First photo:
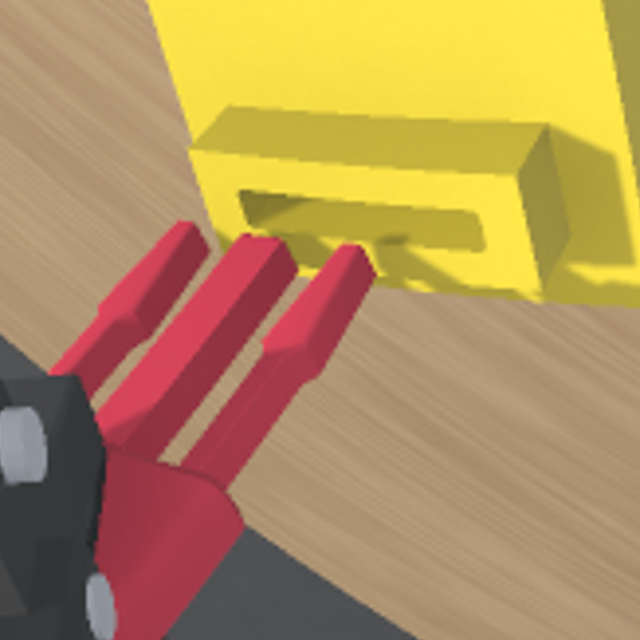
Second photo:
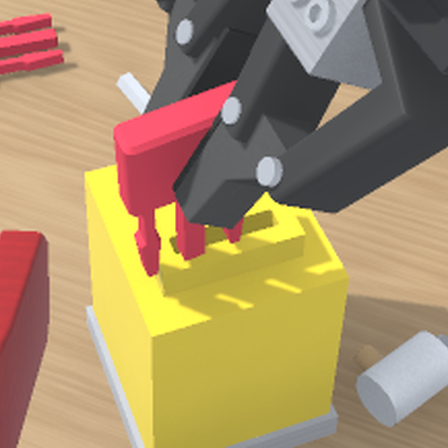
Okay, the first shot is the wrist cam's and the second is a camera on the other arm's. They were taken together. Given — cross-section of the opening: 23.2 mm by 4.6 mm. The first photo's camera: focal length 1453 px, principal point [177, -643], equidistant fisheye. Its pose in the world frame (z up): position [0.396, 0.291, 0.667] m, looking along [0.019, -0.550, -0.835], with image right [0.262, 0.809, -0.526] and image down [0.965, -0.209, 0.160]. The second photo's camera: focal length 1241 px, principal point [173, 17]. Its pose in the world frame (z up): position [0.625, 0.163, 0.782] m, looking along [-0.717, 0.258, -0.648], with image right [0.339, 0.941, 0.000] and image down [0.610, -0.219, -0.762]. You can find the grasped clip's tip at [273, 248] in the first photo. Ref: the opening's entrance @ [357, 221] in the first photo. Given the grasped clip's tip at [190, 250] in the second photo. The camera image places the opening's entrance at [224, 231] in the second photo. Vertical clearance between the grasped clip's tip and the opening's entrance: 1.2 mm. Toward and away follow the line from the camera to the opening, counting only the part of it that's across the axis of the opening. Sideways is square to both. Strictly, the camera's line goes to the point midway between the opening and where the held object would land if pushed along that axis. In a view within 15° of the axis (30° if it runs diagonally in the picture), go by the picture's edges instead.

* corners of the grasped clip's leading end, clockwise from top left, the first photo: [176, 219], [361, 244], [378, 277], [194, 250]
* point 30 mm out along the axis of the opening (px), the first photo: [166, 462]
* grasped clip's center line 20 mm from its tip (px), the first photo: [146, 412]
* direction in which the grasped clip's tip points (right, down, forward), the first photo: [0.54, -0.31, 0.78]
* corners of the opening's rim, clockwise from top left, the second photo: [167, 238], [271, 208], [280, 224], [175, 254]
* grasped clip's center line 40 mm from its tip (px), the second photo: [189, 136]
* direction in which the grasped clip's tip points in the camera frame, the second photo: [0.02, 0.65, 0.76]
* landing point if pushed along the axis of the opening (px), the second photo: [190, 254]
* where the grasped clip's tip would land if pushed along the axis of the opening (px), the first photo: [280, 240]

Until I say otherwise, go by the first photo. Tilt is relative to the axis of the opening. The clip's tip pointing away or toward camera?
toward

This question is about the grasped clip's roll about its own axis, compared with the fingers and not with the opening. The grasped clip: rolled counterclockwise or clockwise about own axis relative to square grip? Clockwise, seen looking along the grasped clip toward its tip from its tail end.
counterclockwise

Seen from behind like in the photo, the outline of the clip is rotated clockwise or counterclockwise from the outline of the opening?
counterclockwise

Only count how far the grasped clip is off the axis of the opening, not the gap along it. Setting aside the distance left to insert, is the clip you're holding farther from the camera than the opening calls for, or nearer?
Farther
